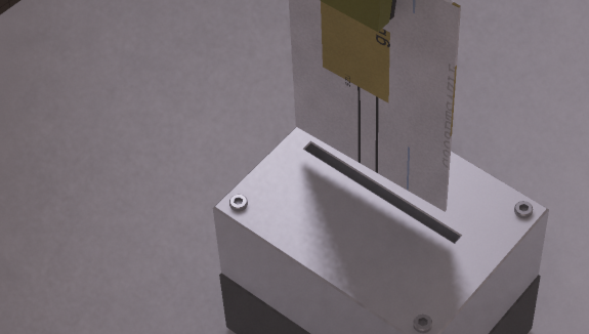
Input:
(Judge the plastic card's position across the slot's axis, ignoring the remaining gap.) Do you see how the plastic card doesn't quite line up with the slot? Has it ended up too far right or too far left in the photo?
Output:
It's ended up too far left.
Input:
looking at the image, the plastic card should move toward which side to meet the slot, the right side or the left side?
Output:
the right side
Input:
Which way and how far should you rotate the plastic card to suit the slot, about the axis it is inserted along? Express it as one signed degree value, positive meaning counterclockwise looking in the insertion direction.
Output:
-2.1°
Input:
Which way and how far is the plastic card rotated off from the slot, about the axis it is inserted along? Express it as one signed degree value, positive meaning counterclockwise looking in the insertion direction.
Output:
+2.1°
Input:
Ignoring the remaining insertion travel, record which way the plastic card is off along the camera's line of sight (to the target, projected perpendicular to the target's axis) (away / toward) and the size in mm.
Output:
Away, 2.5 mm
